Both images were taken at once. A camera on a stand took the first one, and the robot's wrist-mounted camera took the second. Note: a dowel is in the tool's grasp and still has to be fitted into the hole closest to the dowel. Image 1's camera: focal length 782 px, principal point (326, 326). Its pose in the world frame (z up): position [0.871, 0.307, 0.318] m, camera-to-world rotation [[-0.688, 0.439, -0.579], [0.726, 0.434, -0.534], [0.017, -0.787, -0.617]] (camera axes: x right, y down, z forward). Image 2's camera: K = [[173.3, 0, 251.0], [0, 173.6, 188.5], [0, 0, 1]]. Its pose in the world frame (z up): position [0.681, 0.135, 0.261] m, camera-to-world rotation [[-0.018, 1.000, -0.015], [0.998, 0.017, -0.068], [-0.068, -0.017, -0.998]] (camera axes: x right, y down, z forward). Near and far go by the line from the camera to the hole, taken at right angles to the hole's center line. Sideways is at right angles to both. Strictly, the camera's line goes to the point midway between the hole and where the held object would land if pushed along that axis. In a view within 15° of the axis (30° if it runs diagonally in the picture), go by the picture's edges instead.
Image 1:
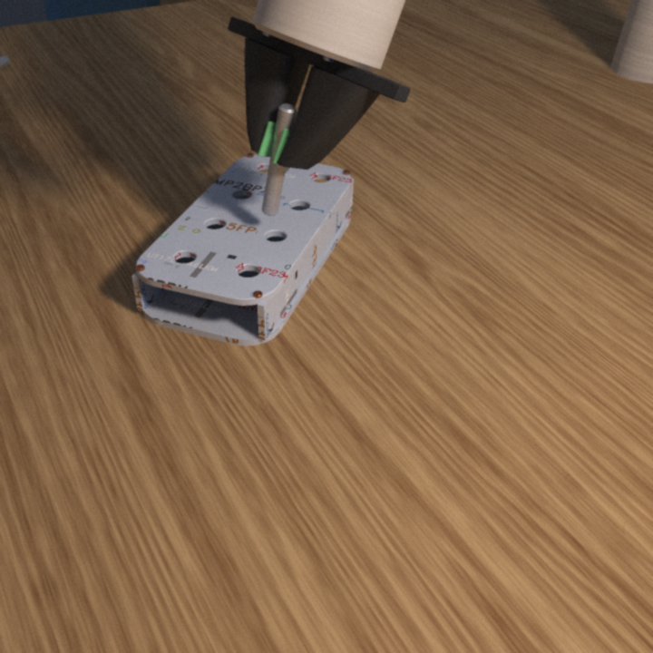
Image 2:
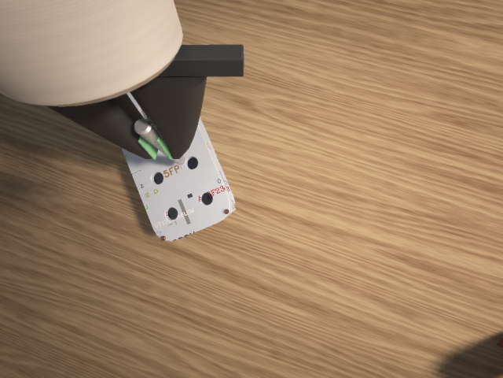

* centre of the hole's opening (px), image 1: (275, 235)
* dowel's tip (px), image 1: (269, 212)
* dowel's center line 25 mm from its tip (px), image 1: (278, 163)
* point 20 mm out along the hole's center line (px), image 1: (274, 197)
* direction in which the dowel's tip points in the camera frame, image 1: [-0.20, 0.77, 0.61]
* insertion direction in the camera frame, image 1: [-0.02, 0.79, 0.62]
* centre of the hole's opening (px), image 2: (191, 162)
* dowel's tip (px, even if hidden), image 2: (180, 160)
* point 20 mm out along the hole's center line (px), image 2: (179, 157)
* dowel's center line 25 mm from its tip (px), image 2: (166, 147)
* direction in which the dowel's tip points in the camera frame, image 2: [-0.07, 0.14, 0.99]
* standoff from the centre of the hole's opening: 10.6 mm
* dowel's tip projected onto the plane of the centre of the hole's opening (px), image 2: (186, 162)
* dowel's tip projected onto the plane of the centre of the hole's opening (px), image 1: (270, 232)
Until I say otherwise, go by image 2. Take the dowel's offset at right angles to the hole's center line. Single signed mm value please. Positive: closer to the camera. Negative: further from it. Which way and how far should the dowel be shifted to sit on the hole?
3.7
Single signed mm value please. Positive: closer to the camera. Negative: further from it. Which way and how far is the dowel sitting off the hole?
-3.7
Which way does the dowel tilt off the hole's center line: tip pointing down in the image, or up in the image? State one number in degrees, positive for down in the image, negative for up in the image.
9
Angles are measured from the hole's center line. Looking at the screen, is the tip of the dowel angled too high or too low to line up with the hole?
Too low
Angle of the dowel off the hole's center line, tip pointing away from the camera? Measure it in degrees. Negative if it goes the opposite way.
5
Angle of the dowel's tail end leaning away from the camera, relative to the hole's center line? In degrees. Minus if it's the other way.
-5
